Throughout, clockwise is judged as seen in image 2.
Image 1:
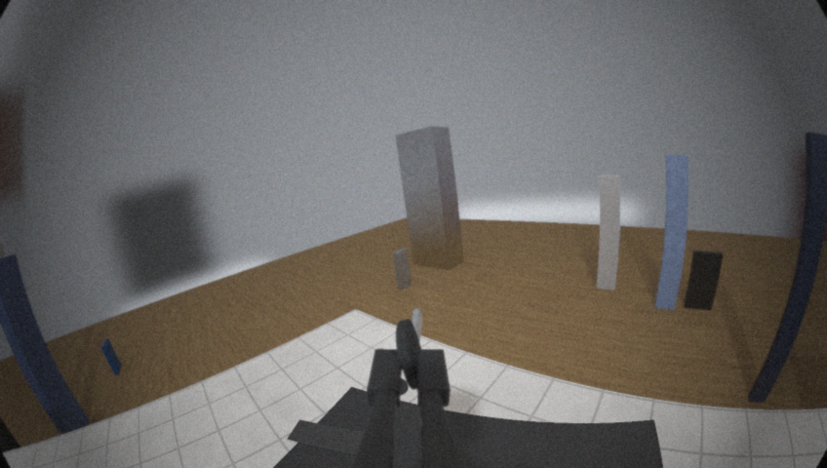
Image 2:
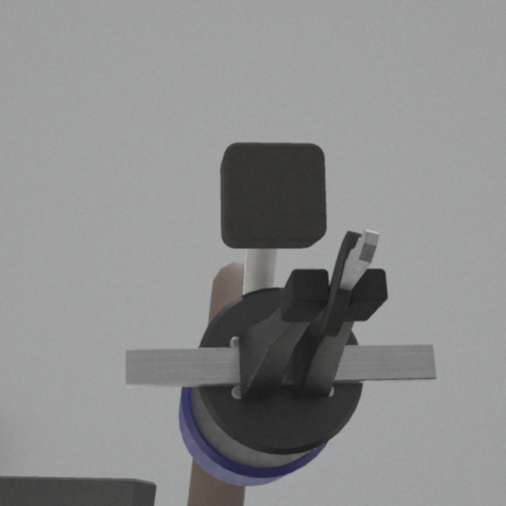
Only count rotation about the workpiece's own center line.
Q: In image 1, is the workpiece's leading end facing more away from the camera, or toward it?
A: Away

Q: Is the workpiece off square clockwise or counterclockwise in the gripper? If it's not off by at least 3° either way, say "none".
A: Clockwise
